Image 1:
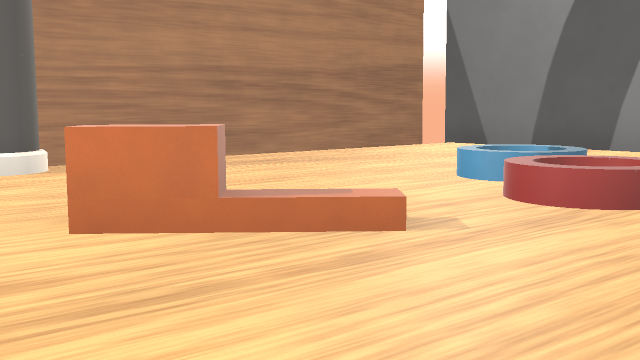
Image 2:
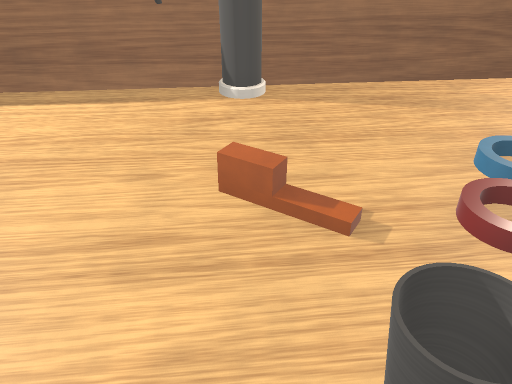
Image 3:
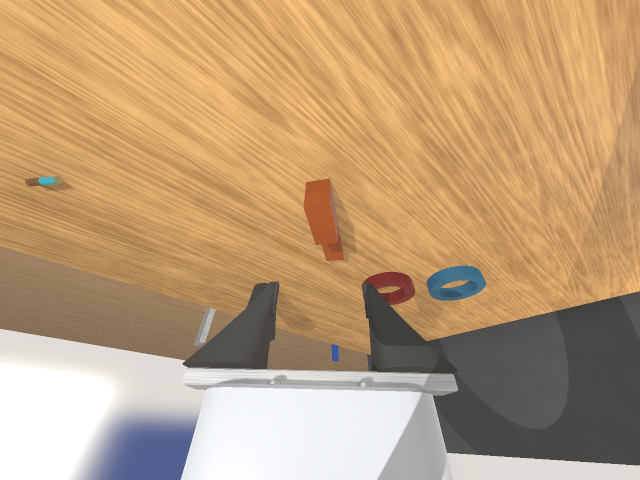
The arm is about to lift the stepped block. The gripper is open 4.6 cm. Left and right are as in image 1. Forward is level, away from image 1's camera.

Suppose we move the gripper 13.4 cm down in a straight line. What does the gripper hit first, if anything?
Nothing
